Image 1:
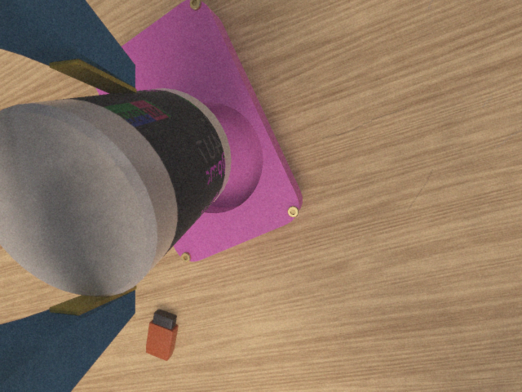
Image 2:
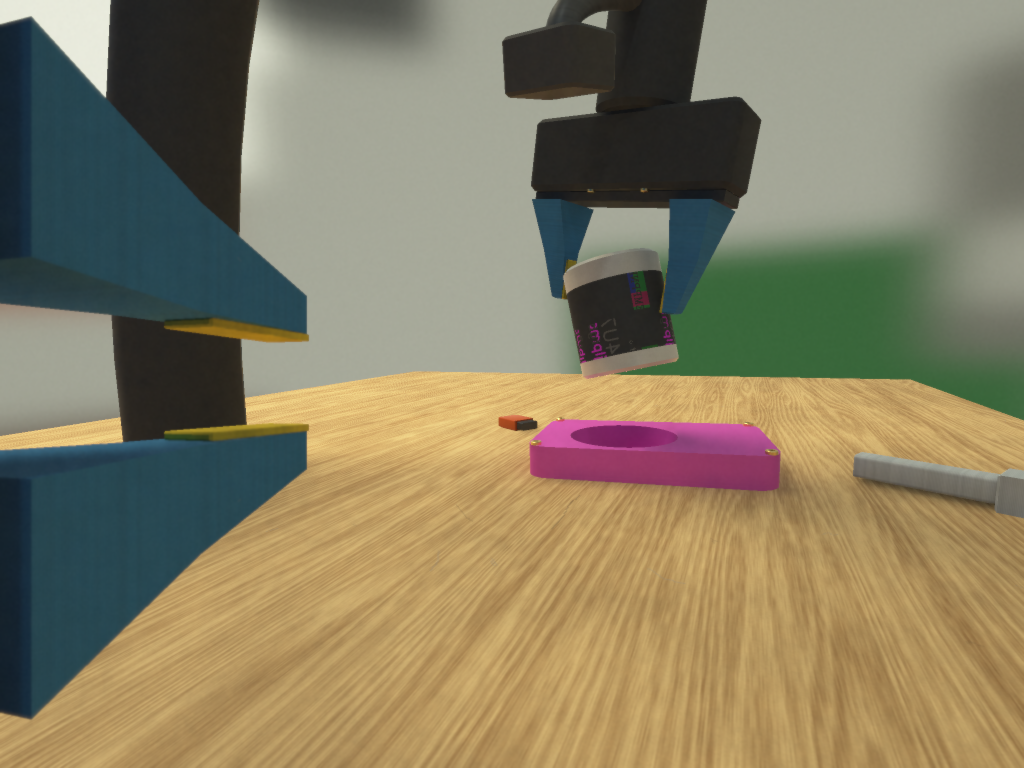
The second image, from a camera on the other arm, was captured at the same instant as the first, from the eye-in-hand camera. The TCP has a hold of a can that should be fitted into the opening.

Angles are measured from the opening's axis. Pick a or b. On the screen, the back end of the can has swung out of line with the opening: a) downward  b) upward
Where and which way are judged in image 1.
a

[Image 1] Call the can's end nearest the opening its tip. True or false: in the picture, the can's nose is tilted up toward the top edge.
True

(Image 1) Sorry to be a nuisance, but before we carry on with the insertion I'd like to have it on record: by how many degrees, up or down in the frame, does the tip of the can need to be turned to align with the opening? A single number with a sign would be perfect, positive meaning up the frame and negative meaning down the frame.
-12°

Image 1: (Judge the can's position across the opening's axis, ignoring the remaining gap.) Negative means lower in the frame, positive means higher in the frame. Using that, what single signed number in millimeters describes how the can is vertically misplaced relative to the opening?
+5 mm

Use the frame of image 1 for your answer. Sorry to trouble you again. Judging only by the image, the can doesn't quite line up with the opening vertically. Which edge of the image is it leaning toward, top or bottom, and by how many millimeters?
Top, 5 mm
